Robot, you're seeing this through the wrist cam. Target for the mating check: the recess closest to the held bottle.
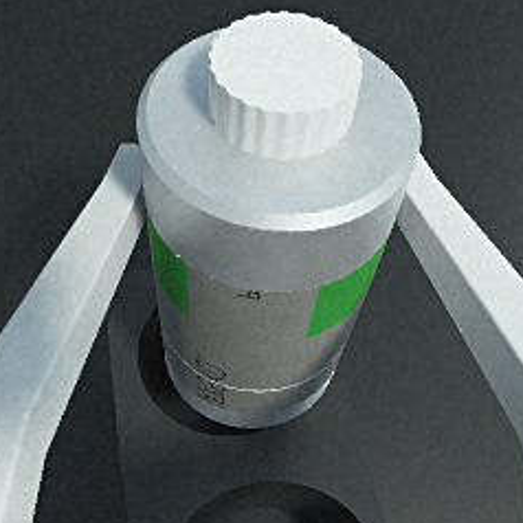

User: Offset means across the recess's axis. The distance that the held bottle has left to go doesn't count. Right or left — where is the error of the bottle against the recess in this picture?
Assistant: Right
